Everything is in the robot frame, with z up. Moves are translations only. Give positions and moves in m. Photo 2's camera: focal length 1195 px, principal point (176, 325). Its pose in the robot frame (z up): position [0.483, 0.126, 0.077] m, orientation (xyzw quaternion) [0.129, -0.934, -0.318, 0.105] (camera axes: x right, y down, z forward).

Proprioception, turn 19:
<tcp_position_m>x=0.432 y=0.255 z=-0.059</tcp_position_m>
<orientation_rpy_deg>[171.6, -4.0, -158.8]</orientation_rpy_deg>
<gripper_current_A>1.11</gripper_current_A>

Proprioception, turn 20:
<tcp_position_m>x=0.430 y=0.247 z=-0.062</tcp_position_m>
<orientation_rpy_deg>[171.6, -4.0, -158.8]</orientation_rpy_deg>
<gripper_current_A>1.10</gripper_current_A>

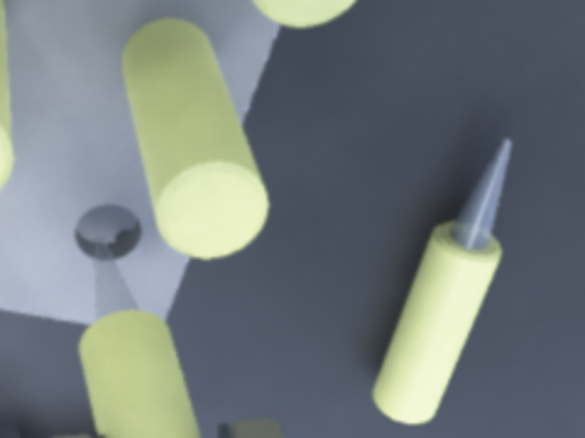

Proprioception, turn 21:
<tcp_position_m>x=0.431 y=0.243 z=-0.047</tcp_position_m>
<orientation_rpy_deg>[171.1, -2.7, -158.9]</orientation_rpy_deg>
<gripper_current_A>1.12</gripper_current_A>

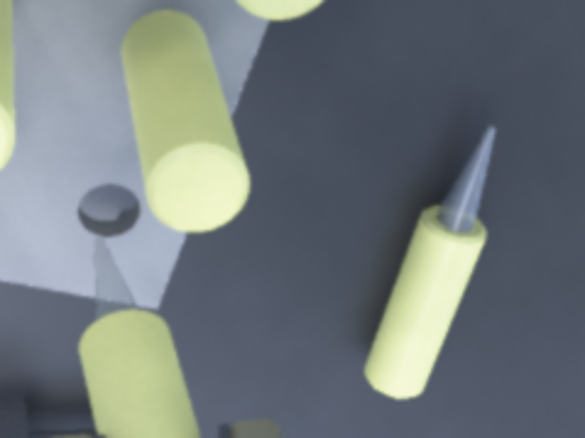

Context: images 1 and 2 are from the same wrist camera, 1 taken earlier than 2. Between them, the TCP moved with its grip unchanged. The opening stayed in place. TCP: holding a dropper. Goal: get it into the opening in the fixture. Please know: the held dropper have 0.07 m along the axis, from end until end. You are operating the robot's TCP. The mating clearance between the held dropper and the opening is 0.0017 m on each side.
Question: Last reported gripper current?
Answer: 1.12 A
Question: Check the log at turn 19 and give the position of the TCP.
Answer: x=0.432 y=0.255 z=-0.059
